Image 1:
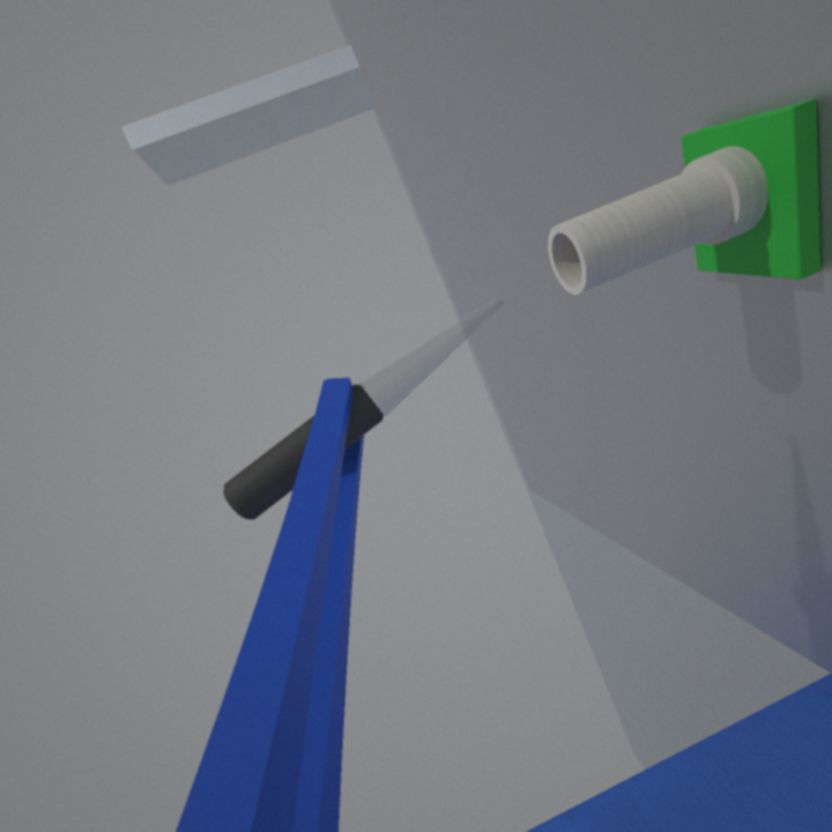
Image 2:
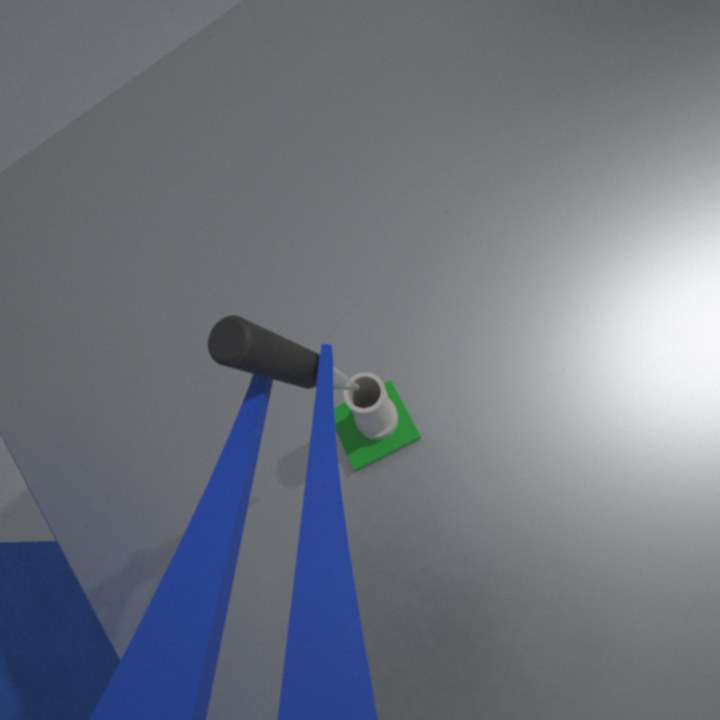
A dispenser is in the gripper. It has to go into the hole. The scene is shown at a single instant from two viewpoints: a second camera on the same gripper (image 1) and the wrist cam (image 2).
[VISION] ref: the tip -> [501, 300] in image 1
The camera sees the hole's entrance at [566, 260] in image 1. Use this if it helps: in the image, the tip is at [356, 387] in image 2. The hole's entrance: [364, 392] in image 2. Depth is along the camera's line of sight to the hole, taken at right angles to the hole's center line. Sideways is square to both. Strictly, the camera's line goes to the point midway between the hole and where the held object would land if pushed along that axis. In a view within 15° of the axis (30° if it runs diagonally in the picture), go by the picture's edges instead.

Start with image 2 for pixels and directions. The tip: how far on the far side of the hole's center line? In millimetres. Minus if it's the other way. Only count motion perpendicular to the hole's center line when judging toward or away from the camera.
-4
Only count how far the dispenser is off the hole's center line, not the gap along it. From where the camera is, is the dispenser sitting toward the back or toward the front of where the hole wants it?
front
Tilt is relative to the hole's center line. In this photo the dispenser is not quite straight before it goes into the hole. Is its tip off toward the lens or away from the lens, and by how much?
Away from the lens, 4°
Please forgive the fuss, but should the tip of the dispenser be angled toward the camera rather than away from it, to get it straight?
Yes
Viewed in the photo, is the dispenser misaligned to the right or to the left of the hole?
Left
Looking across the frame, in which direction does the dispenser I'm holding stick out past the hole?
To the left.
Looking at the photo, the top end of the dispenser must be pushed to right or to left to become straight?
right
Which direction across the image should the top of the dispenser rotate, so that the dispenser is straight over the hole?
Right
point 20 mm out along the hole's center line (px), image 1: [493, 290]
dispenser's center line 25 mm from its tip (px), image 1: [419, 363]
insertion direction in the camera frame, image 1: [0.91, -0.40, 0.09]
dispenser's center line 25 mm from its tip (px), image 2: [330, 377]
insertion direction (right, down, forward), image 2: [0.14, 0.35, 0.93]
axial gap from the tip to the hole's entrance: 20 mm
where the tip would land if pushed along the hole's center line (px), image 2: [364, 402]
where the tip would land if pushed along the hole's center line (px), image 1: [575, 269]
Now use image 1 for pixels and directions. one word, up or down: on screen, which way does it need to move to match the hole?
up
